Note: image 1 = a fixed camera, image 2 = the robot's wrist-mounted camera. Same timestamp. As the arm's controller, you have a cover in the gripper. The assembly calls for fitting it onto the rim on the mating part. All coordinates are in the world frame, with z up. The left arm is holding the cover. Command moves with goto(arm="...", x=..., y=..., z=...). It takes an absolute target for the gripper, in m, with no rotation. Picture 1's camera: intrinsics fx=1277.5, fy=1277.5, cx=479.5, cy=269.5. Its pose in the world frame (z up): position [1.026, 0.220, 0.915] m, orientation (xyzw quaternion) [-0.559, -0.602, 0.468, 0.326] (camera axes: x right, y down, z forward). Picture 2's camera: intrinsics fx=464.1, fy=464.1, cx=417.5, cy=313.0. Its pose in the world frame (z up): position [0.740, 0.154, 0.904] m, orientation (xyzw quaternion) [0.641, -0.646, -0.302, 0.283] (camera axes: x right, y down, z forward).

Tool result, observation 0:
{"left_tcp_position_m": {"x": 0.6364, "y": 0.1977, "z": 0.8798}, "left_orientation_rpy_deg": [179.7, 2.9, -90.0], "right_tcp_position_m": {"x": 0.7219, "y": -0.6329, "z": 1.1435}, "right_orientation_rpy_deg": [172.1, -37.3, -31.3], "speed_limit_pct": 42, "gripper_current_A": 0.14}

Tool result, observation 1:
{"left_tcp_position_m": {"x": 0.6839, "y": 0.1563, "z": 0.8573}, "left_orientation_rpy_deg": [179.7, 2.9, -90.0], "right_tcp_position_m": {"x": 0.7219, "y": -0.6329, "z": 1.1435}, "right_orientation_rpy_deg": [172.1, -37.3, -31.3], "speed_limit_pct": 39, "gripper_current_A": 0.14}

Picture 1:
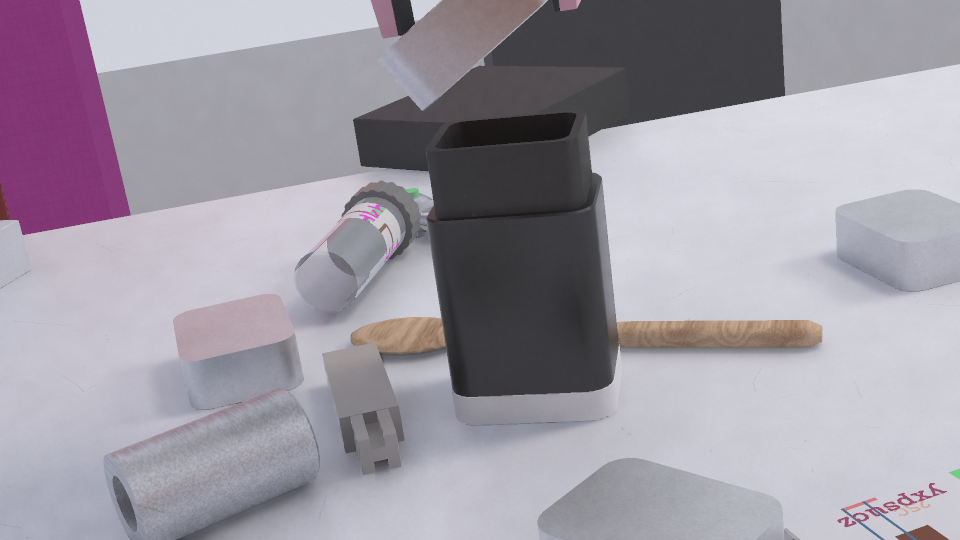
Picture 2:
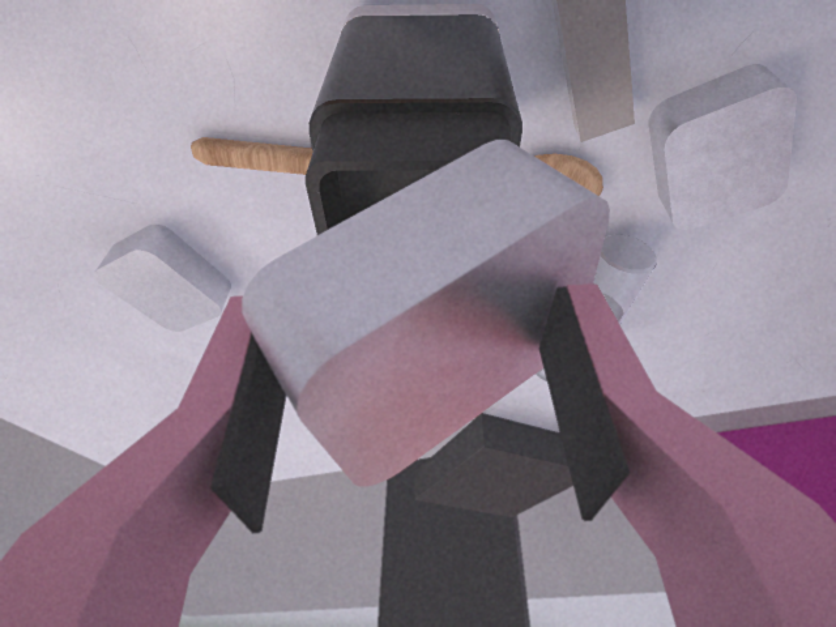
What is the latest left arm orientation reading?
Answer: [179.7, 2.9, -90.0]
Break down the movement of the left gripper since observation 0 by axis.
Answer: {"x": 0.0475, "y": -0.0414, "z": -0.0225}
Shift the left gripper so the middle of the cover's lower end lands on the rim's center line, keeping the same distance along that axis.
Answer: goto(arm="left", x=0.6750, y=0.1562, z=0.8573)
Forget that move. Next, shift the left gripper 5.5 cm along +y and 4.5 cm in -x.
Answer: goto(arm="left", x=0.6389, y=0.2113, z=0.8573)
